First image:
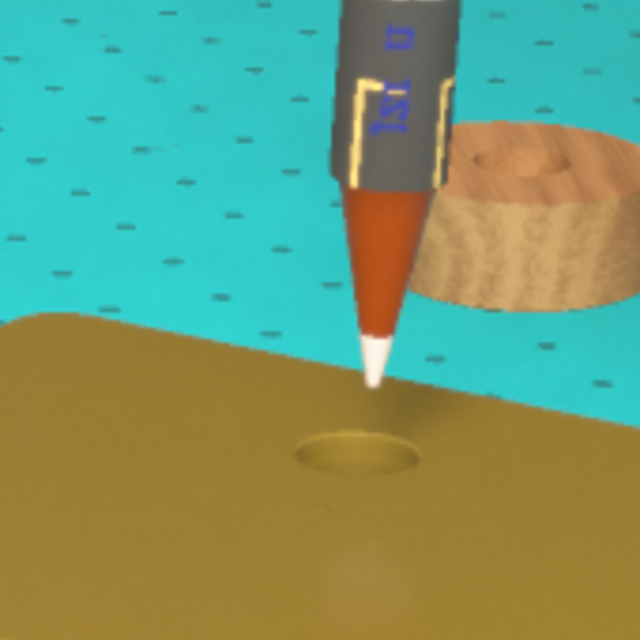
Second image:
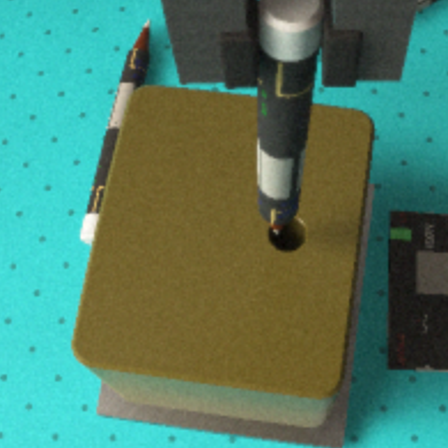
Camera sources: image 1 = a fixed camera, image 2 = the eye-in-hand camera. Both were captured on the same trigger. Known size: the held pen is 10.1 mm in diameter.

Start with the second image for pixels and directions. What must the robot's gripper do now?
Shift the held pen 3.0 mm to the right and 2.1 mm away from the viewer. Then slide it straight in.
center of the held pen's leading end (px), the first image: [373, 384]
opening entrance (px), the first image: [357, 453]
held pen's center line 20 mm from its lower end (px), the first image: [389, 161]
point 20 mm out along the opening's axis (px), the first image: [367, 233]
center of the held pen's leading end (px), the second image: [276, 231]
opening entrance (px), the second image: [287, 233]
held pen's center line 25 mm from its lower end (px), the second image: [278, 196]
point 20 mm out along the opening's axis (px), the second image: [288, 206]
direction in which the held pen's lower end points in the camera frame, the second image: [-0.10, 0.19, 0.98]
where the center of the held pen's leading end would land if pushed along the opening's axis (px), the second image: [276, 240]
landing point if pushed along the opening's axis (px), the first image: [369, 467]
